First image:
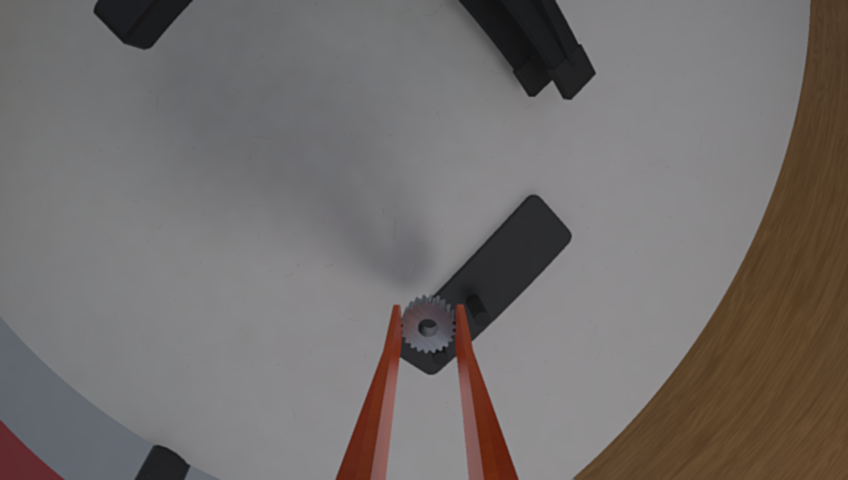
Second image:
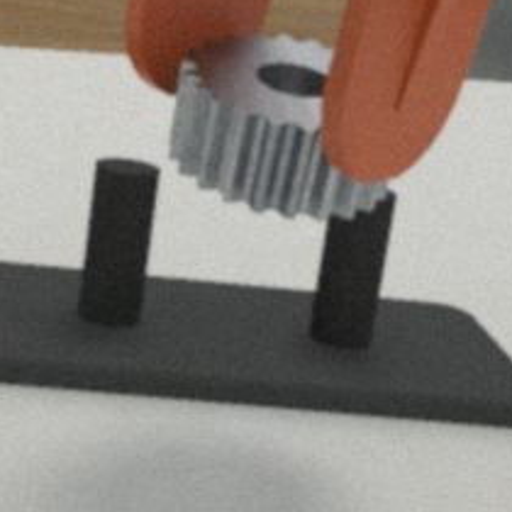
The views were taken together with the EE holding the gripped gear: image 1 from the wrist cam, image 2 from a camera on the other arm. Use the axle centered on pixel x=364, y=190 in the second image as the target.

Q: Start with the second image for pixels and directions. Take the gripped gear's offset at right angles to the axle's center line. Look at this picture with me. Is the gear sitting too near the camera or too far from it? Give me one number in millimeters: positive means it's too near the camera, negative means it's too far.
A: +29.7 mm
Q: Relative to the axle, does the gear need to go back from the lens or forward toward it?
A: Back from the lens, 29.7 mm.
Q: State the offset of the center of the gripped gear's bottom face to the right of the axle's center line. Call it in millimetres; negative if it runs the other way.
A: -11.1
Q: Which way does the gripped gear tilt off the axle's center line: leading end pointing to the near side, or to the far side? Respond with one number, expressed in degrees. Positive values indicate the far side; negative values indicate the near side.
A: 14
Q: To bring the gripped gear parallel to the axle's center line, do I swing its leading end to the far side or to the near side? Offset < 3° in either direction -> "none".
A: near side
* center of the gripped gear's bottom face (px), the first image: x=429, y=319
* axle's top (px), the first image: x=440, y=358
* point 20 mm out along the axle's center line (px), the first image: x=445, y=382
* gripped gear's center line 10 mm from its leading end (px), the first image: x=427, y=327
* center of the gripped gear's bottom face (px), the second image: x=277, y=164
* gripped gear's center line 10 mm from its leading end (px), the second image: x=294, y=85
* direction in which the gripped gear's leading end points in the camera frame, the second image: [-0.14, 0.87, 0.48]
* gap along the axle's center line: 8.2 mm
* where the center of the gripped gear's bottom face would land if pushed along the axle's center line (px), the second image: x=266, y=232
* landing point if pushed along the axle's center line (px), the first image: x=427, y=311
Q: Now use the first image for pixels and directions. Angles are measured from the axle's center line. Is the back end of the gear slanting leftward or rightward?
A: It slants leftward.
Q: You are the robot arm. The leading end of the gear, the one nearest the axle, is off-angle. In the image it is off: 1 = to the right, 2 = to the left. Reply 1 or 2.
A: 1
